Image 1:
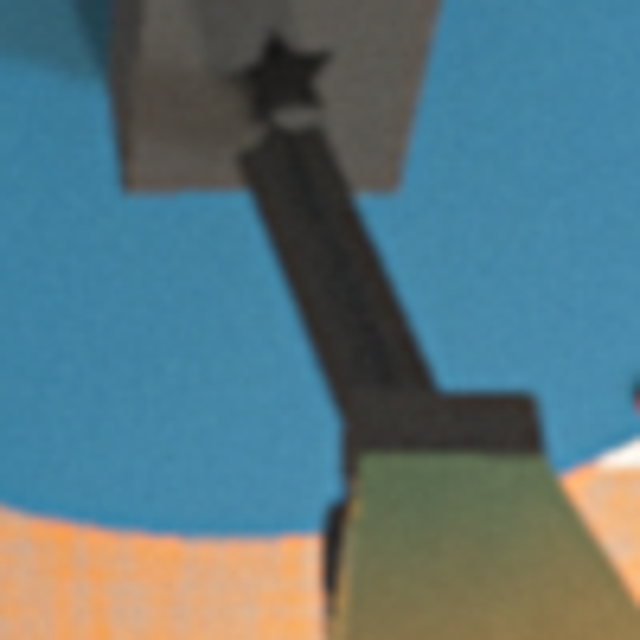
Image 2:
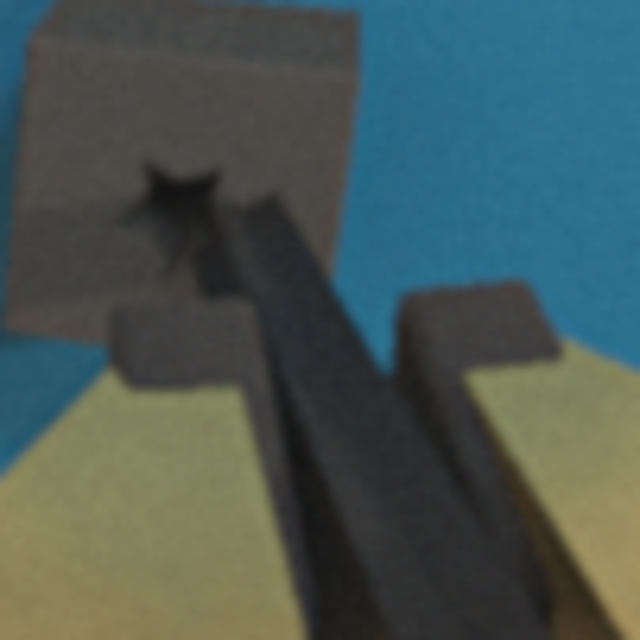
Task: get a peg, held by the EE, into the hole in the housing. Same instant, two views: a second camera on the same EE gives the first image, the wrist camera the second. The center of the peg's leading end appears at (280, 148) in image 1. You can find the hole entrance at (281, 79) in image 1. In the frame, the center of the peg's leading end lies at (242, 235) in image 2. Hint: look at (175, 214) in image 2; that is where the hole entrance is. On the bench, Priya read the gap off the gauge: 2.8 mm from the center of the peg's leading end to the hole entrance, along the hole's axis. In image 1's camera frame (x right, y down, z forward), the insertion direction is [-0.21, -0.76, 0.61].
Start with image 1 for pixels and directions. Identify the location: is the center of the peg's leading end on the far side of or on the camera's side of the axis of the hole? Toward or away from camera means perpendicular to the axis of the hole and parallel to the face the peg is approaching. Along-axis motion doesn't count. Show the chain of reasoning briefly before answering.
Image 1: leading end at (280, 148), hole at (281, 79)
Image 2: leading end at (242, 235), hole at (175, 214)
Let g be the gap along the axis, d the offset away from image 1's camera, and s the offset to the right in image 1
s ≈ -1.7 mm
In image 1 it looks 5.5 mm out along the axis: 0.55 g + 0.83 d + 0.01 s = 5.5
In image 2 it looks 0.2 mm out along the axis: 0.4 g - 0.48 d - 0.78 s = 0.2
Solving: g = 2.9 mm, d = 4.7 mm
Answer: far side

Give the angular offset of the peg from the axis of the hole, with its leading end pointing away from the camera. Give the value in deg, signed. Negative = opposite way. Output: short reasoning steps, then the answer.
If it were straight, the peg would be seen about 36° from end-on
It's seen about 49° from end-on
Its back end leans 49 - 36 = 13° away from the camera, so its leading end points towards the camera
Answer: -13

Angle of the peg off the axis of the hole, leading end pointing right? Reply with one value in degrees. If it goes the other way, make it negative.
-5

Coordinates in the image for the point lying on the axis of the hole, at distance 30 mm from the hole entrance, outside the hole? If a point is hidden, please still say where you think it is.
(354, 315)

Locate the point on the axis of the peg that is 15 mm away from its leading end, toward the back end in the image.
(338, 283)

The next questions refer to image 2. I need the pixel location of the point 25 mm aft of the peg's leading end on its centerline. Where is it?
(294, 349)

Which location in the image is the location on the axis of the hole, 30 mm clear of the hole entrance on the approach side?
(109, 416)

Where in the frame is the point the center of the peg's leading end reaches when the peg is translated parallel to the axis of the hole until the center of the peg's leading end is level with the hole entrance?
(245, 220)

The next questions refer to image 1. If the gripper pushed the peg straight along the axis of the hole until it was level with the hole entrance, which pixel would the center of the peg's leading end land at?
(275, 129)

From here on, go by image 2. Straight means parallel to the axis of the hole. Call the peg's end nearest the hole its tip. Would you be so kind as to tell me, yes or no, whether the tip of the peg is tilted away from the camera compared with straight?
Yes

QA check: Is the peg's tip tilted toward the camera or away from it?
The tip is tilted 10° away from the camera.
